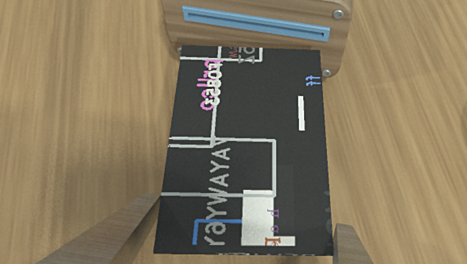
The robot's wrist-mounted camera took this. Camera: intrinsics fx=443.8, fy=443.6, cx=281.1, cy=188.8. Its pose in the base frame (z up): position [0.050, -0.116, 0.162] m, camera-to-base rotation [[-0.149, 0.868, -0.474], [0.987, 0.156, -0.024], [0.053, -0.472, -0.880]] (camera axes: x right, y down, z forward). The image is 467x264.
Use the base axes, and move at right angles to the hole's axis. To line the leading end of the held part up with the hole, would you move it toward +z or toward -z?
+z
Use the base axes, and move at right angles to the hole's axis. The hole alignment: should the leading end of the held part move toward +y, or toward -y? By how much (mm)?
0.5 mm -y
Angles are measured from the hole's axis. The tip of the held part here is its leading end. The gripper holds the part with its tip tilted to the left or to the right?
The tip is tilted to the left.
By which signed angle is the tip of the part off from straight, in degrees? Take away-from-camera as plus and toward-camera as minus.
+2°
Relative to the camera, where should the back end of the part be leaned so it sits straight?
Away from the camera
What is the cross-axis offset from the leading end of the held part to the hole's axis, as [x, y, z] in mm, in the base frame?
[0.0, -0.5, 1.3]
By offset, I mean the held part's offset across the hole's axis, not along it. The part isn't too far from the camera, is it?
Yes, it is.
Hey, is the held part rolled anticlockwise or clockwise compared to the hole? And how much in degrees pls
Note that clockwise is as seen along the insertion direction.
0 deg
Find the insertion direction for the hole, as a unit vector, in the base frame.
[-1.00, 0.00, 0.00]
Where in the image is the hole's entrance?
x=255, y=25
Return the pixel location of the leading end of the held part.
x=251, y=48
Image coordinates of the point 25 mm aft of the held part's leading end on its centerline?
x=249, y=97
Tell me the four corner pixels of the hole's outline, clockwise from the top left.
x=187, y=12, x=324, y=32, x=323, y=37, x=188, y=17
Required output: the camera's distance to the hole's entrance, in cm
19.1 cm
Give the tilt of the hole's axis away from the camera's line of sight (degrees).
43
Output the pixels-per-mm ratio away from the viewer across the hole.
1.9
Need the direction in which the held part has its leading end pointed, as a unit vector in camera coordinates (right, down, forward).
[-0.01, -0.88, 0.48]
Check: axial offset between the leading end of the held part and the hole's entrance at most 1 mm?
no
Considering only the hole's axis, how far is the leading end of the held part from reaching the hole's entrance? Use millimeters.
11.5 mm
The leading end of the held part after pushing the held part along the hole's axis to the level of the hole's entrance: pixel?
x=256, y=27
